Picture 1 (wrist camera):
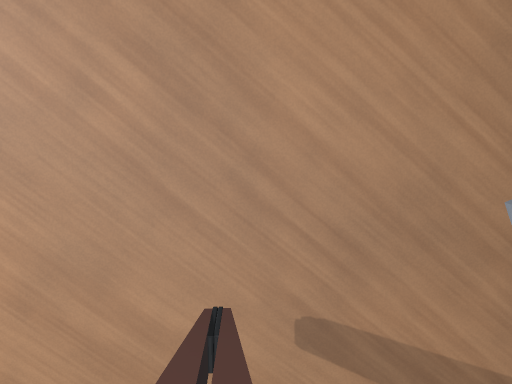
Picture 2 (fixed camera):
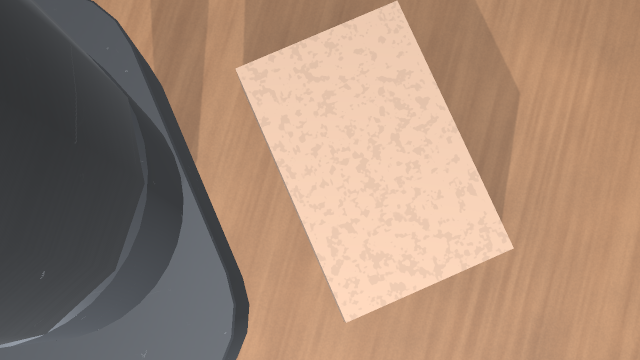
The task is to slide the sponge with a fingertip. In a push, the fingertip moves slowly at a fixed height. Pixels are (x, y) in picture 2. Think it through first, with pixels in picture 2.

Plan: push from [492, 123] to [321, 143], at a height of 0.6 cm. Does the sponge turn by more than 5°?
Center of mass: [370, 163]
Looking along the push, its line passes 1.1 cm right of the center of mass.
Pushing on the right turns it counterclockwise.
Answer: Yes.
